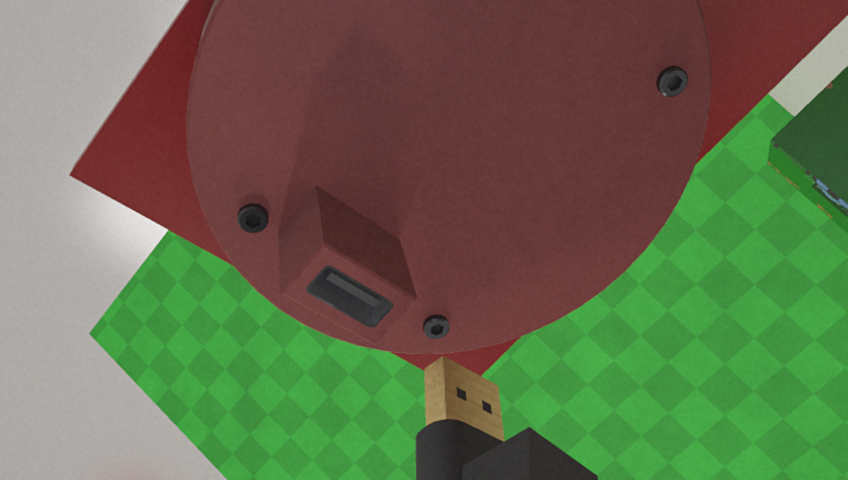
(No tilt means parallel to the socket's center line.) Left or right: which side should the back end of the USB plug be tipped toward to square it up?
Right
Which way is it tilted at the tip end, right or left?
right
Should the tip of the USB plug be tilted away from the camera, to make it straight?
Yes
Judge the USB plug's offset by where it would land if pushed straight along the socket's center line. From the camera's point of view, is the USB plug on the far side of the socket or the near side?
The far side
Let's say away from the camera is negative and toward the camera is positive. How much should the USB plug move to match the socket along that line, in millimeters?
+14.9 mm
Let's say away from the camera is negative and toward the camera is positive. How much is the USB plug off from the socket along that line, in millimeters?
-14.9 mm
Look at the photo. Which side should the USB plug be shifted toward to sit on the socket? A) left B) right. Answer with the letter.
A
